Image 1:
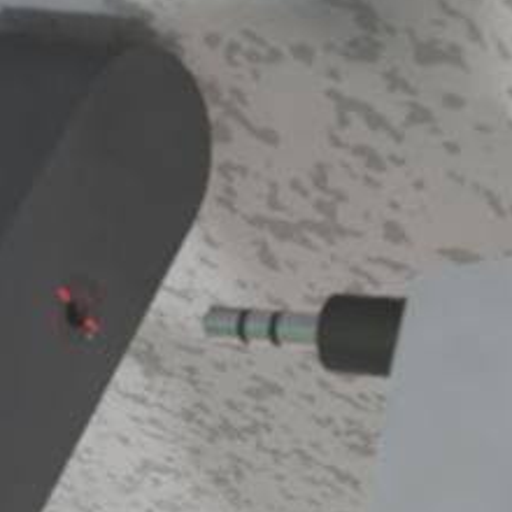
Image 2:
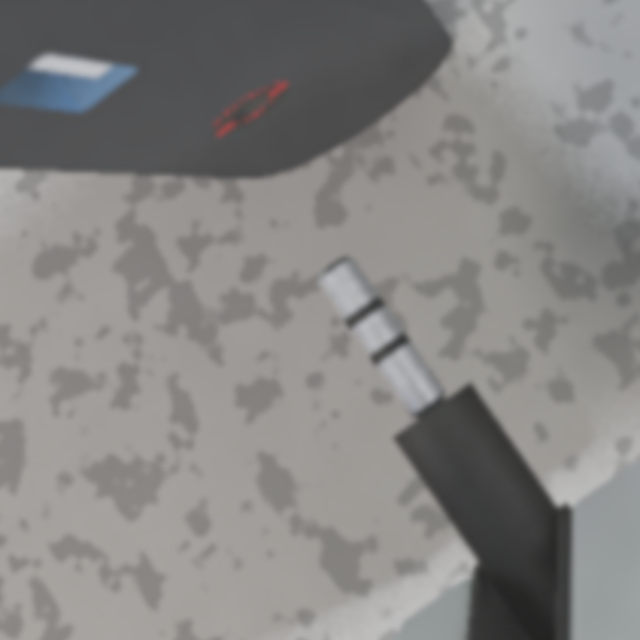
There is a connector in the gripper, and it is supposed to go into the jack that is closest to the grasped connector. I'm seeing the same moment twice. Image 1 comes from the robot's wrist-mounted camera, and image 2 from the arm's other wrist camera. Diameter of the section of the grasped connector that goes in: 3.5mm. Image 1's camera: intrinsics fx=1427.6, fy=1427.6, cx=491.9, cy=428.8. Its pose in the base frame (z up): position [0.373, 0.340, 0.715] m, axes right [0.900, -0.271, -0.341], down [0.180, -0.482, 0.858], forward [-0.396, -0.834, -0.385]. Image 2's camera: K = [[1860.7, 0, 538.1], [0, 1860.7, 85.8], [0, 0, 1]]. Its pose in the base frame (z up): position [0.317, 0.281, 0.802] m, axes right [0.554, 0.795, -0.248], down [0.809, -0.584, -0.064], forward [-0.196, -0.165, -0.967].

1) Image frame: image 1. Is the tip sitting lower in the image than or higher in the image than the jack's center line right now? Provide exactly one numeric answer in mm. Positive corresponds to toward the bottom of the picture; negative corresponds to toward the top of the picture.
-1.1

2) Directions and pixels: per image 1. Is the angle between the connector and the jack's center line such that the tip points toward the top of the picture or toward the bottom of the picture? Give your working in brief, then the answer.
Tip at (209, 322)
10 mm back along its center line: (298, 330)
If it were straight, that would be at (294, 338)
The difference has a component of 9.2 px toward the top of the picture
At about 10.4 px/mm, that's 9.2 / 10.4 = 0.9 mm
Its back end leans asin(0.9 / 10) = 5° that way, so its tip points toward the bottom of the picture
=> down

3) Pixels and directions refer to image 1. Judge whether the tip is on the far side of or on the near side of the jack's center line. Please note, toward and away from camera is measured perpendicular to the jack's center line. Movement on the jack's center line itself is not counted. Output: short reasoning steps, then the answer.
Image 1: tip at (209, 322), jack at (78, 310)
Image 2: tip at (331, 265), jack at (251, 109)
Let g be the gap along the axis, d the offset away from image 1's camera, and s the offset downward in image 1
s ≈ -1.1 mm
In image 1 it looks 12.4 mm out along the axis: 0.76 g + 0.64 d = 12.4
In image 2 it looks -1.4 mm across the axis (right is positive): -0.71 d - 0.7 s = -1.4
Solving: g = 13.7 mm, d = 3.1 mm
=> far side

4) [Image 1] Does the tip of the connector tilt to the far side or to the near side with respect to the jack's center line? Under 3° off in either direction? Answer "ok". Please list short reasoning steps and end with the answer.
Tip at (209, 322)
10 mm back along its center line: (298, 330)
If it were straight, that would be at (294, 338)
The difference has a component of 2.3 px to the far side
At about 5.52 px/mm, that's 2.3 / 5.52 = 0.4 mm
Its back end leans asin(0.4 / 10) = 2° that way, so its tip points to the near side
=> ok
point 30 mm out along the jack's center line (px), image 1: (332, 357)
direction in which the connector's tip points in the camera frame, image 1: [-0.93, -0.09, 0.36]
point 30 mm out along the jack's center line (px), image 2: (454, 424)
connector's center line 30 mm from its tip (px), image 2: (547, 577)
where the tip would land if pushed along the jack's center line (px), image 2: (242, 126)
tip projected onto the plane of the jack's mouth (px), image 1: (99, 302)
